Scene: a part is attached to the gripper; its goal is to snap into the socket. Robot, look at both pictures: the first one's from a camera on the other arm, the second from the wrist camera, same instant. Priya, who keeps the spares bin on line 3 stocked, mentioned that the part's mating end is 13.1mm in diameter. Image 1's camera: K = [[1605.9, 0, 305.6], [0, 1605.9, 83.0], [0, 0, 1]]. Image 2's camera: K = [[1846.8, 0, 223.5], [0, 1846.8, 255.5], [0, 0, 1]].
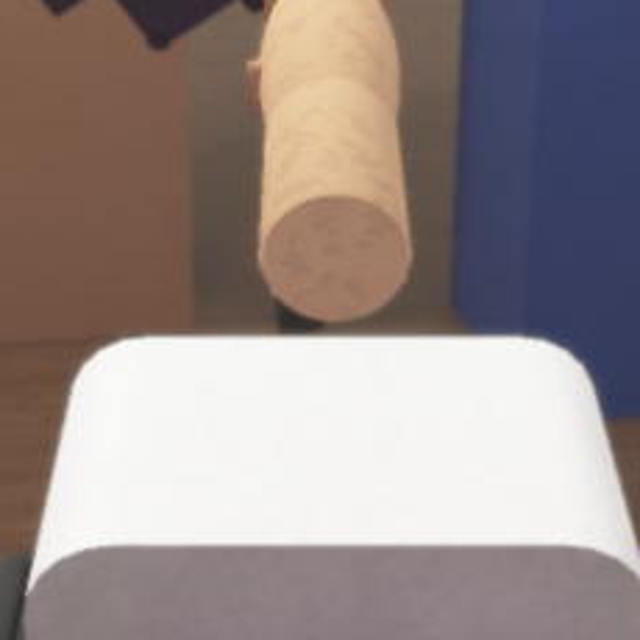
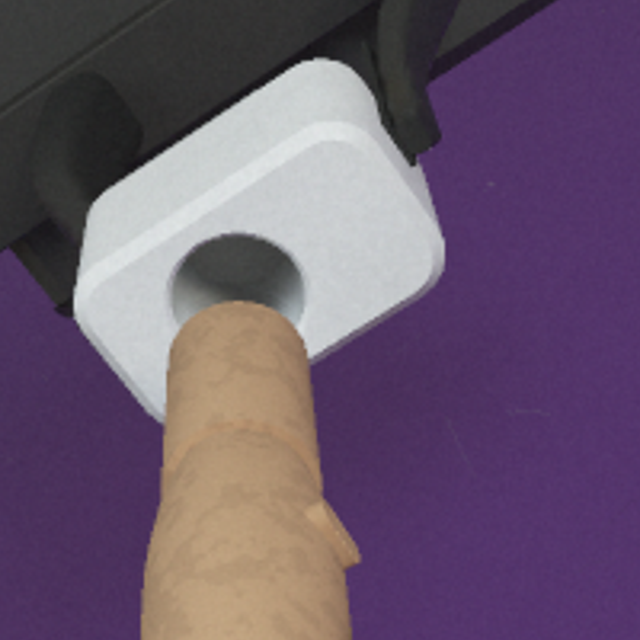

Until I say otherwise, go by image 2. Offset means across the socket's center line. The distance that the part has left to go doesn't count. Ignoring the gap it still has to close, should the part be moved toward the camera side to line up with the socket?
No

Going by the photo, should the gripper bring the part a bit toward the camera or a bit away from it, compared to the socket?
A bit away from the camera, 4.0 mm.

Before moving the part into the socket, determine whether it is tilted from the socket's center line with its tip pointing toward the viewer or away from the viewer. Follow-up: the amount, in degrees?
0 deg
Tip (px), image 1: (335, 259)
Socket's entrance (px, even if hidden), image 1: (367, 458)
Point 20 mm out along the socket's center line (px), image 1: (359, 310)
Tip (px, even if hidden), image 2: (238, 362)
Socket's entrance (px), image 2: (238, 300)
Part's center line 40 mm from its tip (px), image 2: (245, 608)
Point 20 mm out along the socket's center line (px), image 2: (241, 388)
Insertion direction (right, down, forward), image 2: [-0.01, -0.39, 0.92]
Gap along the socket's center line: 22.5 mm
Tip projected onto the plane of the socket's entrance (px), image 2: (235, 265)
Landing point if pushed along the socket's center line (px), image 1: (340, 419)
